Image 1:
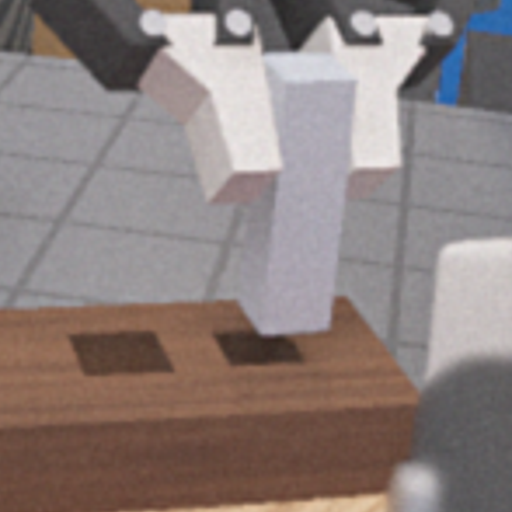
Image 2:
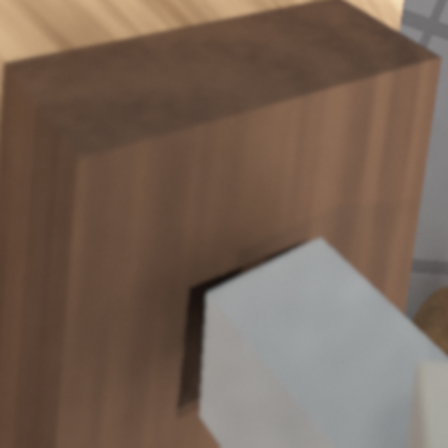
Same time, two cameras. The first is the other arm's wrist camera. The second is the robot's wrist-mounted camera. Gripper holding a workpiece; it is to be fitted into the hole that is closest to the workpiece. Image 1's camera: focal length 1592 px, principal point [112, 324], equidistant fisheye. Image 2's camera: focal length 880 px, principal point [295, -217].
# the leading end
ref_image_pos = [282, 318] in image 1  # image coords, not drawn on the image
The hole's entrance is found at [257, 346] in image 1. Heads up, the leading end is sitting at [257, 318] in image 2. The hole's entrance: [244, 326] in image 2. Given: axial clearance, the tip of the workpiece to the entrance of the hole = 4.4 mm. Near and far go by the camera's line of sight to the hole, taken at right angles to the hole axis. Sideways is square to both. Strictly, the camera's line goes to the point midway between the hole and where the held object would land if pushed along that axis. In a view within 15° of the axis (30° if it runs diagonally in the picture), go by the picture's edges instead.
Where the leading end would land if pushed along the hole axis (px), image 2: [232, 289]

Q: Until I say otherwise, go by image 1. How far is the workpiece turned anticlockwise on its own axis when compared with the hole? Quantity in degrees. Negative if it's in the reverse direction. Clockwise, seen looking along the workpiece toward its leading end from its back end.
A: 3

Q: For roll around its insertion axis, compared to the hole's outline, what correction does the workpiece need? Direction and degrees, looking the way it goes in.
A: Clockwise 3°
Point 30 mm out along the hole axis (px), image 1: [273, 192]

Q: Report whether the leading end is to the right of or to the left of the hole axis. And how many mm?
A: 4.0 mm right

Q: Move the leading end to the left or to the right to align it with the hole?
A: Left

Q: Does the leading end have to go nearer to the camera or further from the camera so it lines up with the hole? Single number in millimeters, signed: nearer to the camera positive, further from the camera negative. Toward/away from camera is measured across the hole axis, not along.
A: 3.5

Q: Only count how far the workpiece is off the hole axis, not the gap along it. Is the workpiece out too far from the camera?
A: Yes

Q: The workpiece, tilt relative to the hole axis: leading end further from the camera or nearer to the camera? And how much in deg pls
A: 1° further

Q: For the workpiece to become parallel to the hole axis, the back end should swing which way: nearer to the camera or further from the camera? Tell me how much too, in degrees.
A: 1° further
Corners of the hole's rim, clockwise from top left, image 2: [192, 290], [304, 244], [289, 358], [179, 413]
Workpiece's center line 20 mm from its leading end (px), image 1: [293, 218]
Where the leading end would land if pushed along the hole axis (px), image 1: [280, 340]
